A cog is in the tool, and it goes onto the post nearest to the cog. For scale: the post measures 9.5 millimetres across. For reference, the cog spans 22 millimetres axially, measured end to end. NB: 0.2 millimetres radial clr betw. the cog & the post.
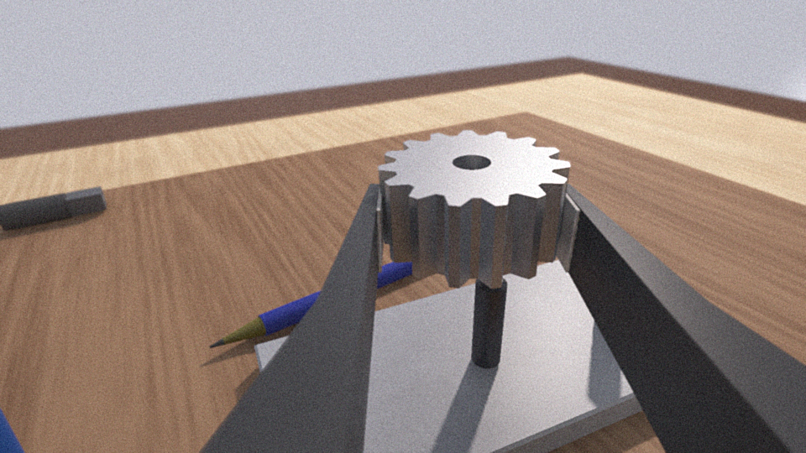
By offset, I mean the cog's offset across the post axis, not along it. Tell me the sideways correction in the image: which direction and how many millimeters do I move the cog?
Right, 6.9 mm

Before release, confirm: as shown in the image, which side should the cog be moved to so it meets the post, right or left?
Right

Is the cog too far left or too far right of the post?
left

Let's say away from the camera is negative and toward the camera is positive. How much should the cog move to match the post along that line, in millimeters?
-4.4 mm

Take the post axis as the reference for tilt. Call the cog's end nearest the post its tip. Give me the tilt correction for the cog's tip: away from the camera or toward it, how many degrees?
Toward the camera, 2°

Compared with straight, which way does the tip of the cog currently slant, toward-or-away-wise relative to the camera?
Away from the camera

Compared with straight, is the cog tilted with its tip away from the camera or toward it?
It's tilted with its tip away from the camera.
